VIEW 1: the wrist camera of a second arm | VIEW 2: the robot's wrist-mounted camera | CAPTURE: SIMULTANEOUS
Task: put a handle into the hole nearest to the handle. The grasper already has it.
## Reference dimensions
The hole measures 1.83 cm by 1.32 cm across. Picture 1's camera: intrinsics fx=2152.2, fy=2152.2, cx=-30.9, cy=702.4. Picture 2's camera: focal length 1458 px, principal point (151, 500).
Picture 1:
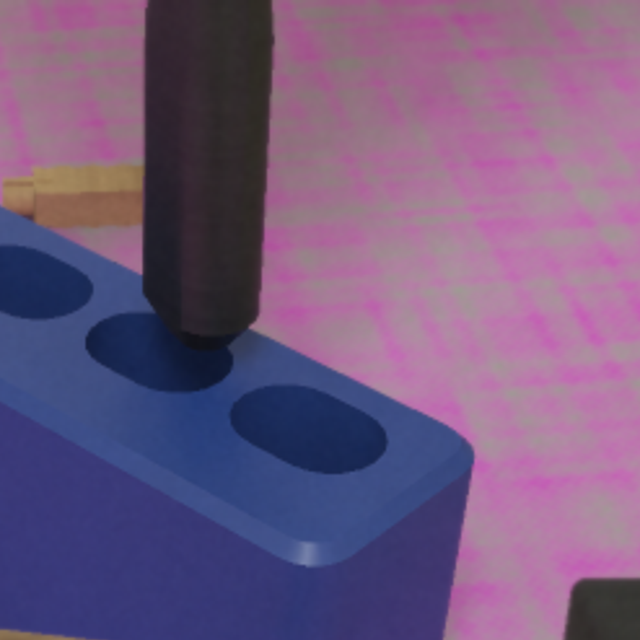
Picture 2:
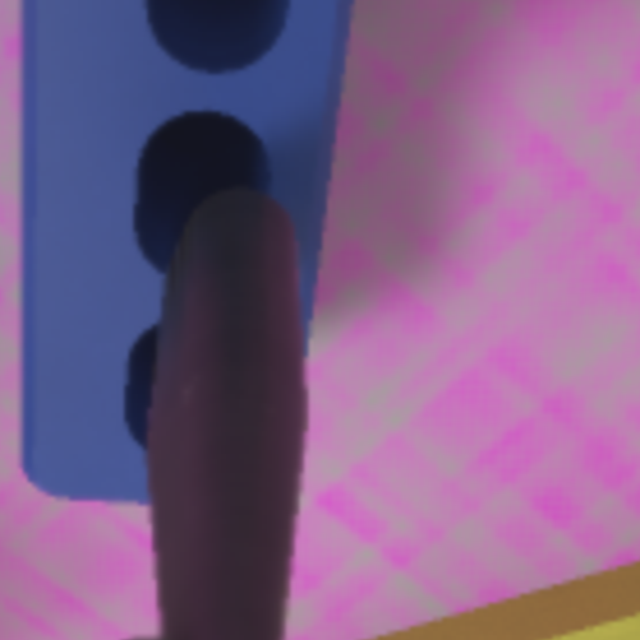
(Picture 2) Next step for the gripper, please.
Twist the handle 18.9° counterclockwise, as seen from its back end. Move the handle 2.7 mm left and 3.6 mm toward the camera. Then slide it straight in.
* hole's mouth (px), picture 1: (158, 351)
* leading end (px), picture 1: (199, 329)
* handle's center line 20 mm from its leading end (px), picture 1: (204, 171)
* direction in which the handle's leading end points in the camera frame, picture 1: [0.05, 0.74, 0.68]
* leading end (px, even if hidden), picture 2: (229, 247)
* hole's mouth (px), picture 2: (201, 200)
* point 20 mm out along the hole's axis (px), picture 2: (199, 293)
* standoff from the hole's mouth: 3.1 mm
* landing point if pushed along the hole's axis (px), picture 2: (228, 234)
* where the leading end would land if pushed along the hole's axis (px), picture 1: (198, 352)
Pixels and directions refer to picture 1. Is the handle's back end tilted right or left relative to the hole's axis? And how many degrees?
1.6° left
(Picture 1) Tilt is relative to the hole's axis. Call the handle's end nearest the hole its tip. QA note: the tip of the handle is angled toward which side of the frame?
Right
